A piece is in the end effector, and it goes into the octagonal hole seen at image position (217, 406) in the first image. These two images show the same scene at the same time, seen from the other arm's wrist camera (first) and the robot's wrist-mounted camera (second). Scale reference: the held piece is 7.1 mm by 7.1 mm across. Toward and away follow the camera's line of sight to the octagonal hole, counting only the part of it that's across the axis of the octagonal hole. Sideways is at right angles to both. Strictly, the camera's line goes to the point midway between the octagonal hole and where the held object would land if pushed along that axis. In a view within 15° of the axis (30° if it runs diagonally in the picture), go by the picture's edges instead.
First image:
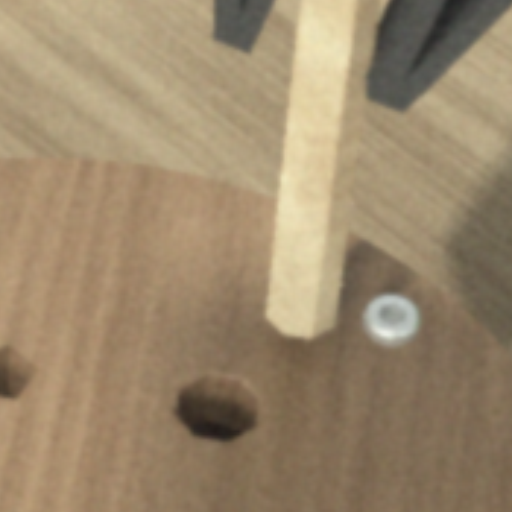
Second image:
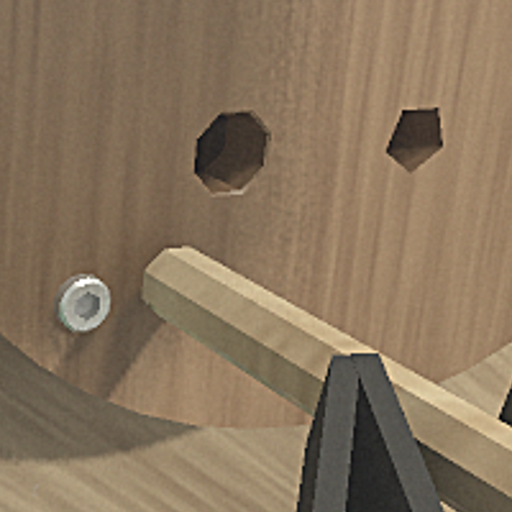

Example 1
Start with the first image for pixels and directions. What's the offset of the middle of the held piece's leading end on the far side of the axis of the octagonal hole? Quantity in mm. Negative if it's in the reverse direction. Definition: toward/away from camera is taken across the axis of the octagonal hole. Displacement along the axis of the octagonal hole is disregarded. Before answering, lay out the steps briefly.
The first image: tip at (301, 313), octagonal hole at (217, 406)
The second image: tip at (171, 279), octagonal hole at (232, 153)
Let g be the gap along the axis, d the offset away from the first image's camera, and s the offset to the right in the first image
s ≈ 7.5 mm
In the first image it looks 10.3 mm out along the axis: 0.63 g + 0.78 d - 0.02 s = 10.3
In the second image it looks 14.0 mm across the axis (down is positive): 0.89 d + 0.45 s = 14.0
Solving: g = 1.8 mm, d = 11.9 mm
=> 11.9
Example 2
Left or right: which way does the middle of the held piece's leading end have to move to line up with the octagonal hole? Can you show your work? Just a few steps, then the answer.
Tip at (301, 313), octagonal hole at (217, 406)
Gap along the axis ≈ 2.0 mm
Pushed straight in, it lands at (299, 325)
Its miss has a component of 73.0 px right
Scale that way ≈ 9.72 px/mm
Offset = 73.0 / 9.72 = 7.5 mm
=> Left
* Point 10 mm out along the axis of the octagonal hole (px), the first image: (223, 342)
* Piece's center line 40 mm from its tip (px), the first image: (337, 29)
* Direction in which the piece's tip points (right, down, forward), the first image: [-0.04, 0.70, 0.72]
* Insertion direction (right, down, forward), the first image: [-0.04, 0.70, 0.72]
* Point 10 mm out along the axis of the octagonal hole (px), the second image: (288, 178)
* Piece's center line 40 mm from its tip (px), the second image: (422, 432)
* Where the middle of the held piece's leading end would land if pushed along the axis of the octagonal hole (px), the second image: (161, 274)
